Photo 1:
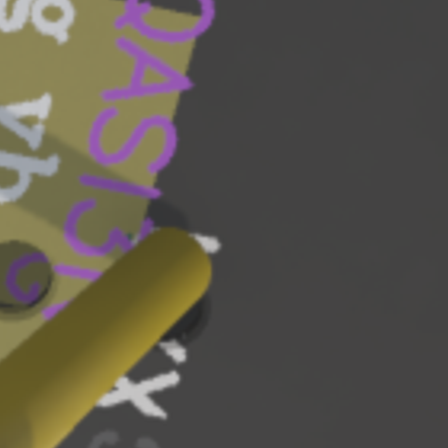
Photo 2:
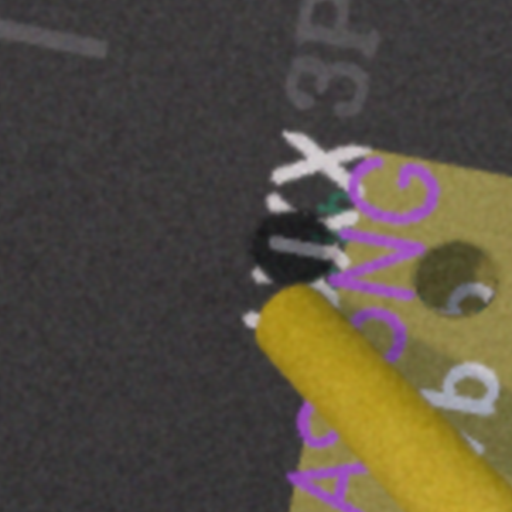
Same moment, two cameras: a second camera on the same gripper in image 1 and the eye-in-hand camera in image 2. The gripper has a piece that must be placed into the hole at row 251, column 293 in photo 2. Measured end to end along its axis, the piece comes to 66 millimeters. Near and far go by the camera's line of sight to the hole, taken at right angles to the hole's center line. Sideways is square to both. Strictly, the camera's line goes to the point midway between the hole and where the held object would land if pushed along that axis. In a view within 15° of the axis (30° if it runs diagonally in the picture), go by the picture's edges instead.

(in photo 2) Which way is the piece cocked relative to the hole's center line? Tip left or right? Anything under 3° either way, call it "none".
Left
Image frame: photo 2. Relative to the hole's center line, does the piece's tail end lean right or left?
Right
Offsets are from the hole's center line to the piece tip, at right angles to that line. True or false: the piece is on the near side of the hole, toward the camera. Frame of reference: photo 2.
False
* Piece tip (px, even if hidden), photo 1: (176, 262)
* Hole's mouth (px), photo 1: (165, 309)
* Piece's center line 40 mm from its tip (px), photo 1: (22, 407)
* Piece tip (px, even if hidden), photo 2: (289, 317)
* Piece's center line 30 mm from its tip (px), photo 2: (431, 471)
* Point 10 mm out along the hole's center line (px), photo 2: (281, 293)
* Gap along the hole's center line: 2 mm
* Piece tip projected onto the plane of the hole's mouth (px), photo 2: (291, 310)
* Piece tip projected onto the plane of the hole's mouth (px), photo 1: (172, 254)
